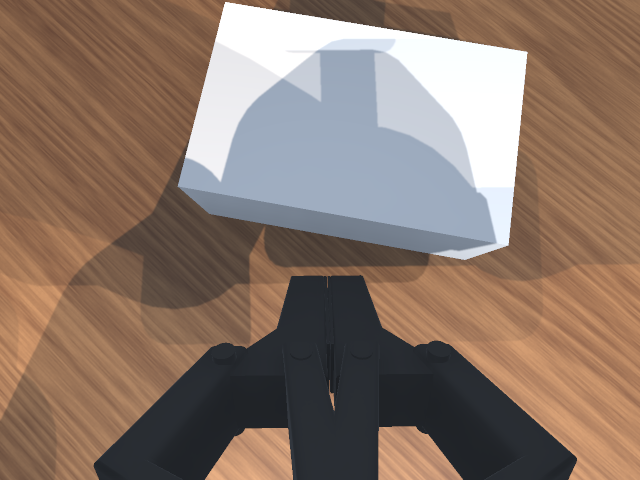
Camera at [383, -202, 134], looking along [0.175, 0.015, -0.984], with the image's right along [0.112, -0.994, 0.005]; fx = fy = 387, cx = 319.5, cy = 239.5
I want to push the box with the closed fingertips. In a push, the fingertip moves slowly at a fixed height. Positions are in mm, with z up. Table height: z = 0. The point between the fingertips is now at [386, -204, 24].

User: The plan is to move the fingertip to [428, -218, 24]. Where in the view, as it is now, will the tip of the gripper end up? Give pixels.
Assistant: [388, 164]

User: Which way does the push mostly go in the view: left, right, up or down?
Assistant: up

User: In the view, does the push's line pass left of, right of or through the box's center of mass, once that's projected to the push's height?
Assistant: Right of it

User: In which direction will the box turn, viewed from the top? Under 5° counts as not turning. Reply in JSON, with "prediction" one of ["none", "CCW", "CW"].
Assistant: {"prediction": "CCW"}
